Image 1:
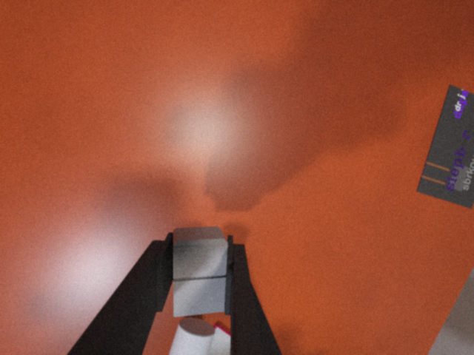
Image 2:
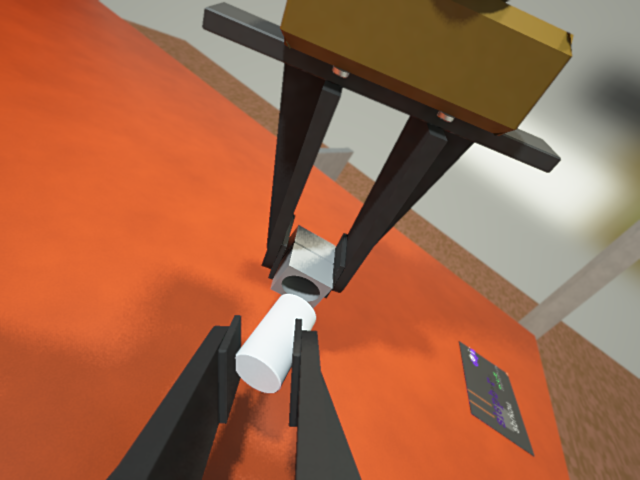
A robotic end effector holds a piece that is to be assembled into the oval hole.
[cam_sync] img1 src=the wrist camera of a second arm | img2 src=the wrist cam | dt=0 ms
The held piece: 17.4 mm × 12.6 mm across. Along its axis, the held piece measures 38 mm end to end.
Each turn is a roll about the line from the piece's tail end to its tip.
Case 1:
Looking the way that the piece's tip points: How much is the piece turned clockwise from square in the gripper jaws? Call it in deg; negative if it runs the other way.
29.7
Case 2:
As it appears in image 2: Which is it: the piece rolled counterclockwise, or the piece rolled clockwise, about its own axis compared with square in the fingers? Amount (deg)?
29.7° clockwise
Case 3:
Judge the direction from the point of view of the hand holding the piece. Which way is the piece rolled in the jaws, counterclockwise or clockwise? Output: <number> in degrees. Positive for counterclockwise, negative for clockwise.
-29.7
